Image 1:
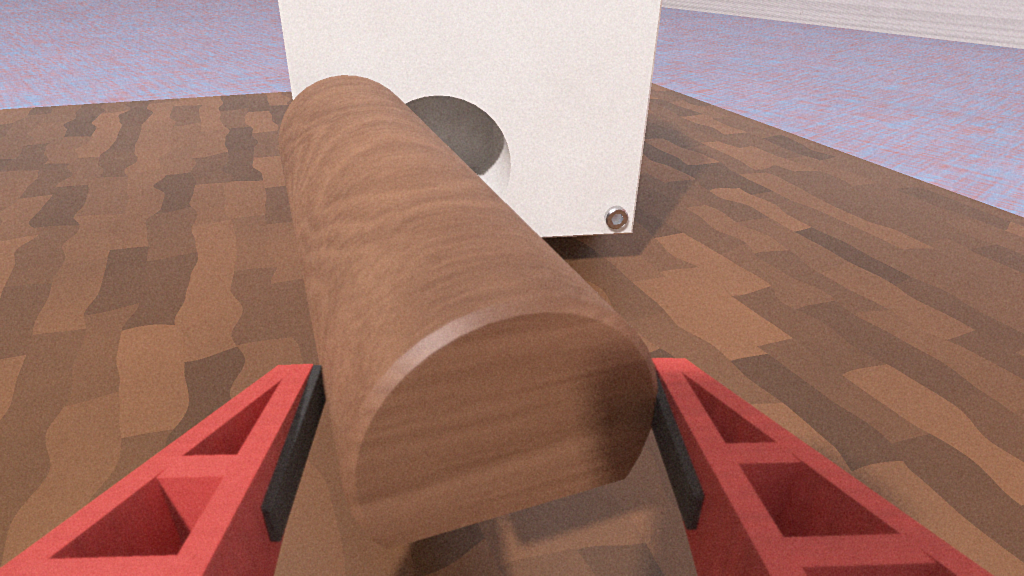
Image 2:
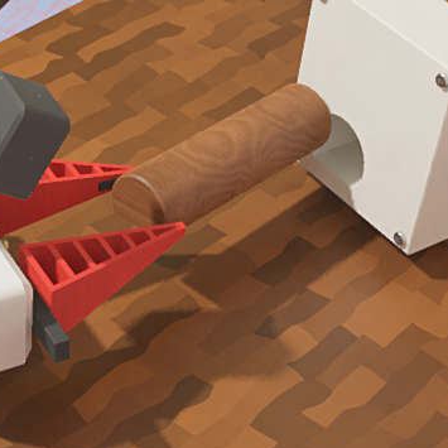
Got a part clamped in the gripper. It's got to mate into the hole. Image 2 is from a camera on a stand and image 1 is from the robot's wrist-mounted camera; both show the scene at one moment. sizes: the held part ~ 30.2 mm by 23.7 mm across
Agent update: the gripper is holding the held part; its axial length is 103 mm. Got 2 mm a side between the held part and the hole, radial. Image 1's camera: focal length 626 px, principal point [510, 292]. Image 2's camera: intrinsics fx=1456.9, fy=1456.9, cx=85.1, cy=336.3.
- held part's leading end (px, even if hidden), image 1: [350, 144]
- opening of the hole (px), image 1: [440, 168]
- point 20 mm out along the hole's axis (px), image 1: [446, 199]
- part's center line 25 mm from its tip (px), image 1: [368, 179]
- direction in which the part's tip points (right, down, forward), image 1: [-0.35, -0.46, 0.82]
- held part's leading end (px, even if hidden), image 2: [304, 115]
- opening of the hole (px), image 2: [336, 152]
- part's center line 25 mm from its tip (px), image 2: [266, 137]
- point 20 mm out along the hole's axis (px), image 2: [300, 166]
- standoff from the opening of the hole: 3 mm
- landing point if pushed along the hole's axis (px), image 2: [309, 114]
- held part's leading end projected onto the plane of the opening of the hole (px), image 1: [350, 140]
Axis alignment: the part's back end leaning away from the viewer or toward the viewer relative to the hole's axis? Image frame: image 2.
toward
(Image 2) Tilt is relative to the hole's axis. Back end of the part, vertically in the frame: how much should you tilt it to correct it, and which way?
7°, up
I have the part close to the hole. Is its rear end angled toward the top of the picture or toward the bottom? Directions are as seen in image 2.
Bottom
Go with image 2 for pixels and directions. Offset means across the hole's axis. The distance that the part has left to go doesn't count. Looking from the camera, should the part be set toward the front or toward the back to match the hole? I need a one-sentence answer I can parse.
It should be set toward the front.
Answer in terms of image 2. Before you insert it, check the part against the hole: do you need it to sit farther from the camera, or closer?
Closer
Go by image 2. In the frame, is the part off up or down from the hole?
up
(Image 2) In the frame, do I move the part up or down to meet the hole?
down
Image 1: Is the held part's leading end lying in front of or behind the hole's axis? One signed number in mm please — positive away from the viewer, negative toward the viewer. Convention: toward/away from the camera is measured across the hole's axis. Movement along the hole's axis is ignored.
-6
